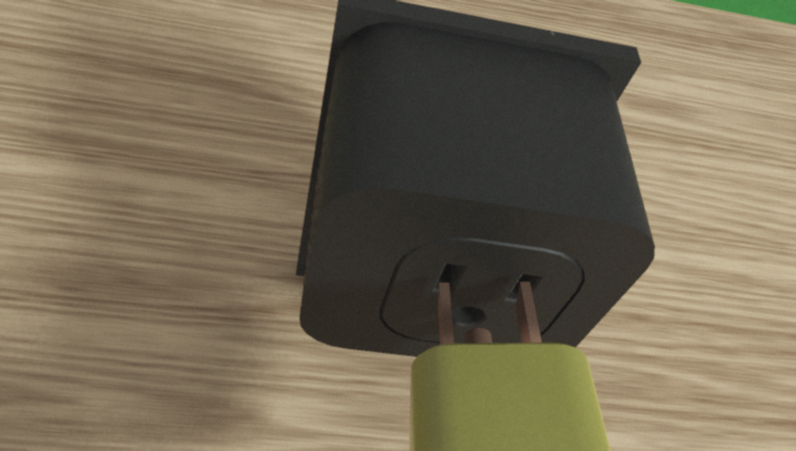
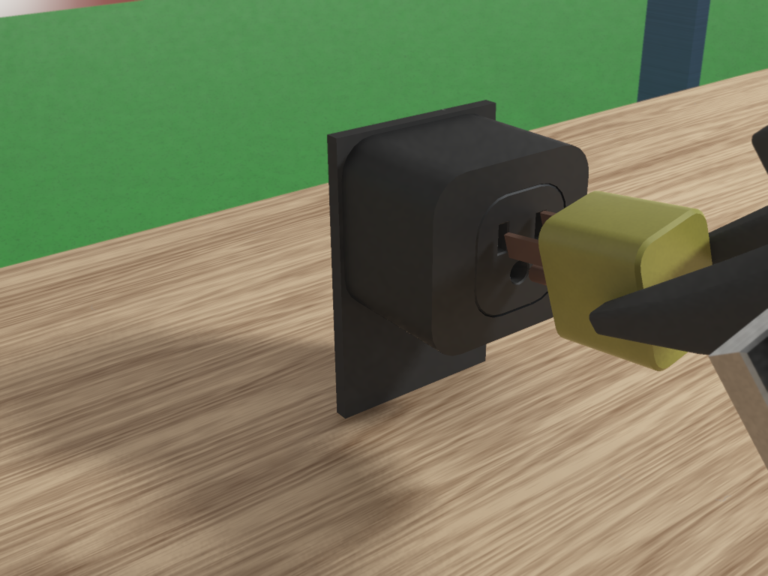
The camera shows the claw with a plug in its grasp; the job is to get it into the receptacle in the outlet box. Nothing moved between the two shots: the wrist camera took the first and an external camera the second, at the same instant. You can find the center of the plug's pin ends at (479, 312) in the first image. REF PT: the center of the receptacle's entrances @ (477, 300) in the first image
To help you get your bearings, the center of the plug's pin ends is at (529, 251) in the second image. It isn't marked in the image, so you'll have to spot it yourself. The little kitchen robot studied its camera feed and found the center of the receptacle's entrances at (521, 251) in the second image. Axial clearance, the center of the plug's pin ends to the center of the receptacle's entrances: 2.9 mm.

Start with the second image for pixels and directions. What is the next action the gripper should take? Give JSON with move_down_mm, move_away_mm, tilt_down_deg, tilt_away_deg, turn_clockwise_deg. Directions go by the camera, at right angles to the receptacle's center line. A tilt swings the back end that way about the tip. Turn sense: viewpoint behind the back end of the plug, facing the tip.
{"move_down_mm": 0.7, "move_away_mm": 0.4, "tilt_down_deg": 7, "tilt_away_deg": 4, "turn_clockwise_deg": 12}
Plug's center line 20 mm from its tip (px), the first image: (493, 423)
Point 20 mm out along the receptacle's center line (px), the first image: (484, 413)
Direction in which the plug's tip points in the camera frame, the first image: [-0.01, -0.71, 0.71]
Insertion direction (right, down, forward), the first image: [0.02, -0.79, 0.61]
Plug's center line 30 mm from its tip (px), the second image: (623, 276)
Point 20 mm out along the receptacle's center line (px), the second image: (579, 277)
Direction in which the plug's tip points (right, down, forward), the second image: [-0.59, -0.22, 0.77]
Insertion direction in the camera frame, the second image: [-0.60, -0.34, 0.72]
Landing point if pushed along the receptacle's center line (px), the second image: (521, 248)
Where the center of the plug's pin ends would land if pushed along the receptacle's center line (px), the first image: (479, 297)
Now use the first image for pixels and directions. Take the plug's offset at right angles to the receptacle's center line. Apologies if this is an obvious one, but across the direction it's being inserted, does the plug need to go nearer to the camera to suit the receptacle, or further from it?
further
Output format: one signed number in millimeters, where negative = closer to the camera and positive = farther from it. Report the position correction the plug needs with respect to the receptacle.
0.8
